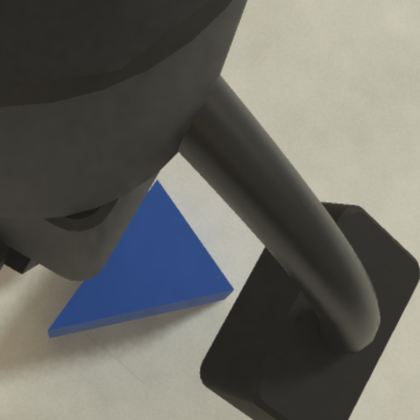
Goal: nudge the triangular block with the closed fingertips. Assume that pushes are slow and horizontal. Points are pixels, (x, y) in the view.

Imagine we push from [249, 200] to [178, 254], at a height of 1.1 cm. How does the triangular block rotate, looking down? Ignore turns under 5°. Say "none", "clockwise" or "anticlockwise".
none
